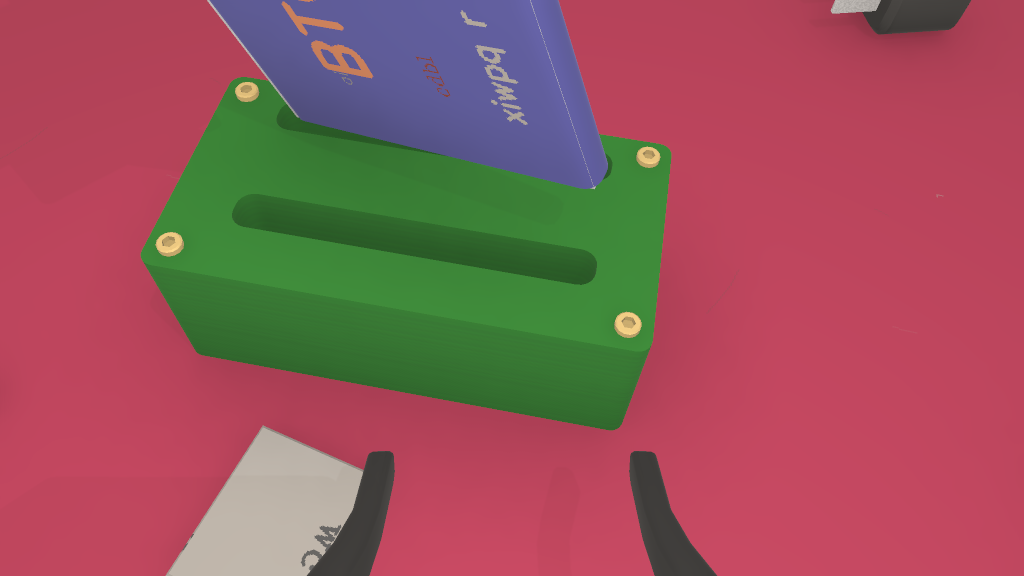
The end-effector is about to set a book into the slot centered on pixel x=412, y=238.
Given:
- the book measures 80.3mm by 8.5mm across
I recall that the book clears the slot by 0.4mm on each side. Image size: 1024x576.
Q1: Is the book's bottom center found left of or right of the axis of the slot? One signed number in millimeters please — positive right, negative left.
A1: 7.5

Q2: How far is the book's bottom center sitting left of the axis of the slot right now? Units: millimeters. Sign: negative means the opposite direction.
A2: -7.5

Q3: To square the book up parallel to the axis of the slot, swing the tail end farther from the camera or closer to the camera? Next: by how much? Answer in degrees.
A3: Farther, 1.5 degrees

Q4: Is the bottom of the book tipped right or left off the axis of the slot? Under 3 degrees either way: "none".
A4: Right

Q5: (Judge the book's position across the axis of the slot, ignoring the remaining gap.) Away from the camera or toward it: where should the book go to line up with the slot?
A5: Toward it

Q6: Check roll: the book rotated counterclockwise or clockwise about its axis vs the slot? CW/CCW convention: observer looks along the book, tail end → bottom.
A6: Clockwise

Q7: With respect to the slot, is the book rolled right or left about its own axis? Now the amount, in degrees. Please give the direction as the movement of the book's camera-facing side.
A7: Left, 16.9 degrees
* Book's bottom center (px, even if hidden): (440, 138)
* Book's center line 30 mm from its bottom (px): (384, 40)
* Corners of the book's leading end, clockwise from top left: (314, 96), (608, 162), (594, 190), (299, 118)
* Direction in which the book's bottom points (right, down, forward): [0.28, 0.47, 0.84]
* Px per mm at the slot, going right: 4.6
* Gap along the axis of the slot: 11.0 mm
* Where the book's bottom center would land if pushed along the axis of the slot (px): (441, 171)
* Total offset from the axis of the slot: 20.0 mm
